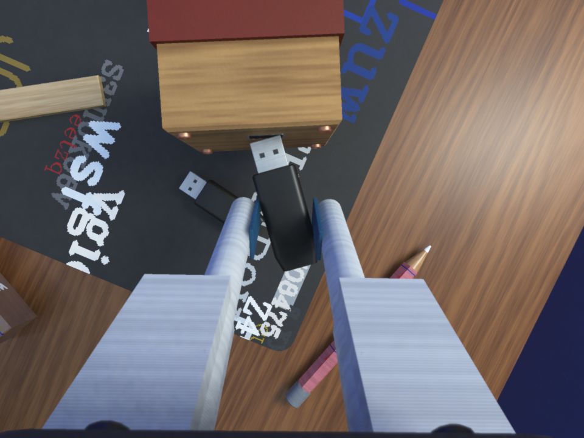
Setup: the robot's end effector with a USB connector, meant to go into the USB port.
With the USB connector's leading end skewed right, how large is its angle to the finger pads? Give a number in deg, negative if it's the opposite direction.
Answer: -17

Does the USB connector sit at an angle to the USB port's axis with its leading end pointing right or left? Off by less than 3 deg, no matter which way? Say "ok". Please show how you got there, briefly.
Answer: Leading end at [265, 140]
50 mm back along its center line: [300, 264]
If it were straight, that would be at [272, 269]
The difference has a component of 28.0 px right
At about 2.56 px/mm, that's 28.0 / 2.56 = 10.9 mm
Its back end leans asin(10.9 / 50) = 13° that way, so its leading end points left
=> left
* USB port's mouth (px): [266, 136]
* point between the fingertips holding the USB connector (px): [286, 209]
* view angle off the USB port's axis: 78 deg
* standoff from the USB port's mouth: 1.4 mm
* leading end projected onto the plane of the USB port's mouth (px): [265, 136]
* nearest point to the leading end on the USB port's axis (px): [266, 140]
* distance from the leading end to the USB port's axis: 0.8 mm
